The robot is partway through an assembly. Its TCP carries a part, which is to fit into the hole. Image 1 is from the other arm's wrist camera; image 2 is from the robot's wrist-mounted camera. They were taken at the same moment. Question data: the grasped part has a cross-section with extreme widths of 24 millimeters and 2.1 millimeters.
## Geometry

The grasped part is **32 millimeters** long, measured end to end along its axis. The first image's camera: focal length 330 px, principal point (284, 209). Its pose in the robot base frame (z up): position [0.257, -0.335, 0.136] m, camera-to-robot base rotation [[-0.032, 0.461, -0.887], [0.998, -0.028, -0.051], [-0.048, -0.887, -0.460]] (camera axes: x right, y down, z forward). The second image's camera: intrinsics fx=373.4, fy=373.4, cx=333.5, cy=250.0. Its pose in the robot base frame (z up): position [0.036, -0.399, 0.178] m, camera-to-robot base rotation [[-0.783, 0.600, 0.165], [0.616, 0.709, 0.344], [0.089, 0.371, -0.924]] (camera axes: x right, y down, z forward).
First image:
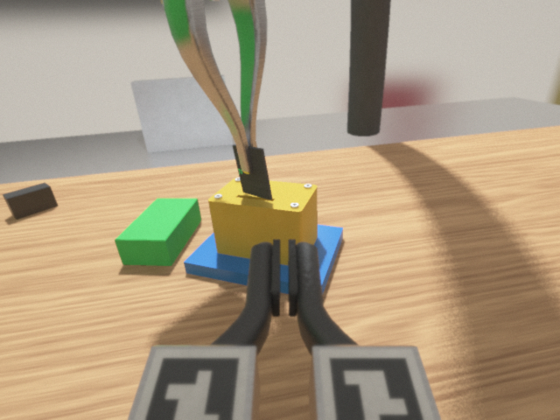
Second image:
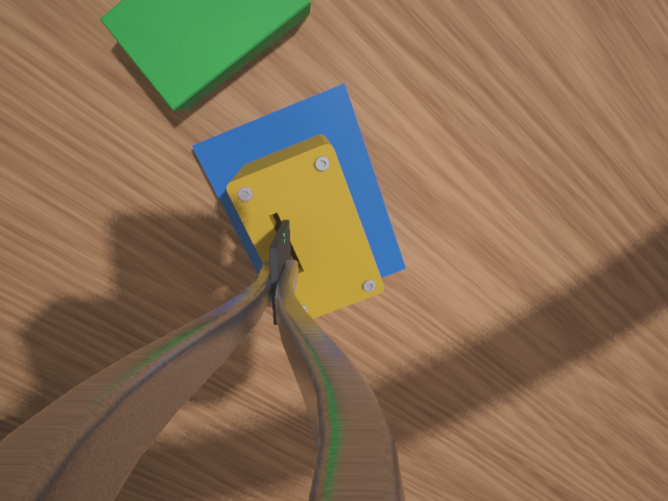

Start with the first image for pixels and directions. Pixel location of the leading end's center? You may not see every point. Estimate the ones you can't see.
(257, 195)

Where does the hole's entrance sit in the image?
(255, 197)

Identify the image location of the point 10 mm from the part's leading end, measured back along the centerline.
(254, 181)

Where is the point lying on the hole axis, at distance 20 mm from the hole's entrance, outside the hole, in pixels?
(252, 167)

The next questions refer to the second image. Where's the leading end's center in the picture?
(287, 251)

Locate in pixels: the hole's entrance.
(286, 244)

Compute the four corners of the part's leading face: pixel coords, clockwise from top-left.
(283, 219), (289, 219), (292, 281), (286, 281)

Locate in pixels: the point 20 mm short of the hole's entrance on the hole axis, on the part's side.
(285, 267)

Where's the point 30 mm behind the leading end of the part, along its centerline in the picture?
(275, 285)

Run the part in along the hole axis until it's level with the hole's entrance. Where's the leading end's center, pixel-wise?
(288, 249)

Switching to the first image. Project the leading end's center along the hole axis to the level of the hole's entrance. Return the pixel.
(257, 198)

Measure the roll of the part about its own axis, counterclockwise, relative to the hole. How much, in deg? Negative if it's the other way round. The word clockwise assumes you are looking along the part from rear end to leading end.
-20.7

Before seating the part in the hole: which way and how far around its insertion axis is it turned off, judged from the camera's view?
clockwise 20.7°

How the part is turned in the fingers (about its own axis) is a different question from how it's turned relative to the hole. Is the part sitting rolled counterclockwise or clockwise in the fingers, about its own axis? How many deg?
0.0°

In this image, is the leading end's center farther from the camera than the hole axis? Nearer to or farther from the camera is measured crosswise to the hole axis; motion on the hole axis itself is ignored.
no

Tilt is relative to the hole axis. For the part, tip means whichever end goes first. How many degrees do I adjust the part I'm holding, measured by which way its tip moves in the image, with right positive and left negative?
-5.6°

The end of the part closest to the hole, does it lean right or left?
It leans right.

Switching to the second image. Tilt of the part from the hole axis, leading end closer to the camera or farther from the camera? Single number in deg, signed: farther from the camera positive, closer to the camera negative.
+2.1

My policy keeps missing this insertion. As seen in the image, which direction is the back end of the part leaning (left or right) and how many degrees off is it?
Left, 5.4 degrees

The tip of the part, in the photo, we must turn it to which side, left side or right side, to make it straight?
left
